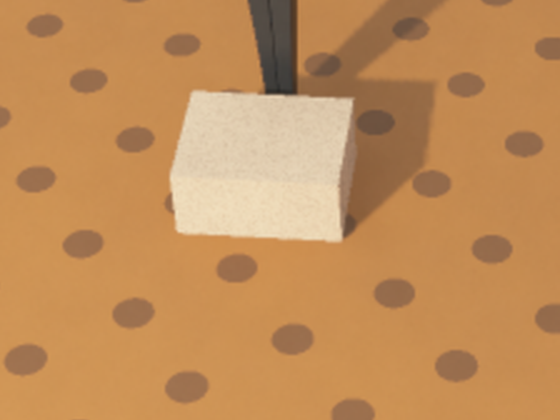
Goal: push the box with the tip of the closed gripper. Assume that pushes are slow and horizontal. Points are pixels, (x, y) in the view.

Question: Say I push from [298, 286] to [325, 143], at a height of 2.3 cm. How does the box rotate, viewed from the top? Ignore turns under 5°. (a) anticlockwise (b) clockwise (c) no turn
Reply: a
